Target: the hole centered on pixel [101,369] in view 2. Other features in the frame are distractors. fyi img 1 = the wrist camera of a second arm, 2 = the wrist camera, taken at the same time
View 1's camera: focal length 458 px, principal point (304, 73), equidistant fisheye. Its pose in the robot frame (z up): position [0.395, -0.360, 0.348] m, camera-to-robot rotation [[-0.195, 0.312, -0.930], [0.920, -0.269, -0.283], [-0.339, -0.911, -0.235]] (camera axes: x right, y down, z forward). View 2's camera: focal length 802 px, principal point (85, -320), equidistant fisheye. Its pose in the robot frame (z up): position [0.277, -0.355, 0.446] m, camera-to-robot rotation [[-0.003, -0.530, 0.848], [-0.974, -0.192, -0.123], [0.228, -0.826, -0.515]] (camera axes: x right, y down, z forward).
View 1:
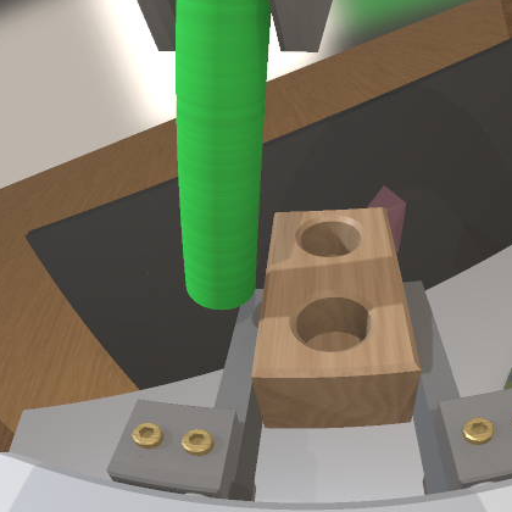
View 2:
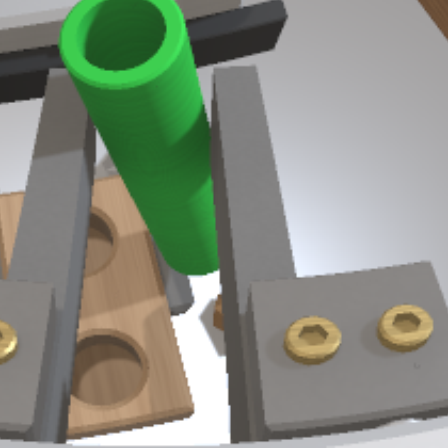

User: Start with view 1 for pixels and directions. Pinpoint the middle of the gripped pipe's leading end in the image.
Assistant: (220, 284)
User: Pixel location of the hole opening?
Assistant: (330, 234)
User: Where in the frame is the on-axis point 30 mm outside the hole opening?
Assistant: (325, 129)
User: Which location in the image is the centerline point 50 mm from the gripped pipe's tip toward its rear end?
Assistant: (221, 64)
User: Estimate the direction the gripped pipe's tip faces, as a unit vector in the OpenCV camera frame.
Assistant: [-0.09, 0.94, 0.33]
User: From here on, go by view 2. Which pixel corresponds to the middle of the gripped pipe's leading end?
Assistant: (198, 242)
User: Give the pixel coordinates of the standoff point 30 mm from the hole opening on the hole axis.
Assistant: (93, 345)
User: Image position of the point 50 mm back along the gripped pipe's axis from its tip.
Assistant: (163, 150)
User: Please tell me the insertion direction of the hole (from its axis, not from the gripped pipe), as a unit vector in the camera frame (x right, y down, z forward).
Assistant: [0.06, 0.84, 0.54]
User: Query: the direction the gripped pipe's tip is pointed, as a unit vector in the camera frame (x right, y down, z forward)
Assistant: [0.21, 0.83, 0.52]
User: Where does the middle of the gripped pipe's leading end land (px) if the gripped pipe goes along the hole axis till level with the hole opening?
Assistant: (197, 247)
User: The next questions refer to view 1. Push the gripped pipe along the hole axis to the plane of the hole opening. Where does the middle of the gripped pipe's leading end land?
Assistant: (223, 296)
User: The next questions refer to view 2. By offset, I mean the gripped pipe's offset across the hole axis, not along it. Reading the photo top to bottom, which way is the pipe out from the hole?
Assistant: Toward the top
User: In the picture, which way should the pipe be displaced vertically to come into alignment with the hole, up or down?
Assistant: Down
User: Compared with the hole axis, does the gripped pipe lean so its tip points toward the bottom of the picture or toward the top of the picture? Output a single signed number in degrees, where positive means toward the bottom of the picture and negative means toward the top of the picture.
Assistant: 1
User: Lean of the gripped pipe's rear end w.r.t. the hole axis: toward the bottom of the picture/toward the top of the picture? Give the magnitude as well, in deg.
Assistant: Up, 1 deg
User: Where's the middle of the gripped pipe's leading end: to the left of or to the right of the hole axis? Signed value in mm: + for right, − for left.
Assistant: 19.7
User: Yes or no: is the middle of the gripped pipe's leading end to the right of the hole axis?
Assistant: Yes
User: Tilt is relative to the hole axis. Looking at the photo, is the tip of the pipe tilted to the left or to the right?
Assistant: To the right.
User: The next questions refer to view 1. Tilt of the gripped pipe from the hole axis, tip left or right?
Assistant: Left
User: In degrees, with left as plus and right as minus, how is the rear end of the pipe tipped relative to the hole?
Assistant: -8°
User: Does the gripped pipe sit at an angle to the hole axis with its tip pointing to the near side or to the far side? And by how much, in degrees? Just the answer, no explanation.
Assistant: Far side, 3 deg
